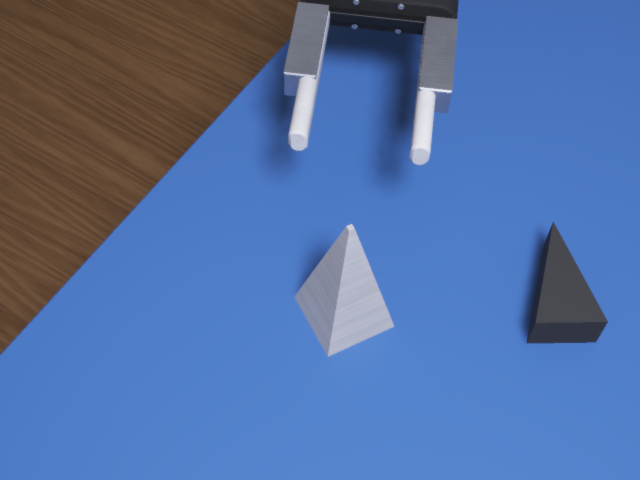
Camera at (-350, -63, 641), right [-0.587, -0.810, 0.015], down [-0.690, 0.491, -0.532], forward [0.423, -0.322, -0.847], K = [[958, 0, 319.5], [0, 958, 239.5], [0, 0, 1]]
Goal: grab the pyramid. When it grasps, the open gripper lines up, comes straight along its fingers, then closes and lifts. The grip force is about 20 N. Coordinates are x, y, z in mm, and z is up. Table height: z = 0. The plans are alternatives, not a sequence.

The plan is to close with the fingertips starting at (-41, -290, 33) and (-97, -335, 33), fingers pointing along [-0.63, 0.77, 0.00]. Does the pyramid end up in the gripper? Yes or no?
No

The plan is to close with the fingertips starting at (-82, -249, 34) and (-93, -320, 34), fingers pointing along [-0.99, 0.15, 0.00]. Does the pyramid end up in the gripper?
Yes

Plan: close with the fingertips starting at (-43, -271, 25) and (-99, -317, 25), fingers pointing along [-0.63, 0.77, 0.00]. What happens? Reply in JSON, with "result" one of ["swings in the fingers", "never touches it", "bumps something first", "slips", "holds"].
{"result": "slips"}

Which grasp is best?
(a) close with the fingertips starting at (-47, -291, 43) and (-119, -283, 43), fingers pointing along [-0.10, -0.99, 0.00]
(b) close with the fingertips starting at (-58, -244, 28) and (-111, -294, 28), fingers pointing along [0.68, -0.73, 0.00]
(a)

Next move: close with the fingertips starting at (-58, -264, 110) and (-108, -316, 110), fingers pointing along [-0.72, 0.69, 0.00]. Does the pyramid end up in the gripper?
No
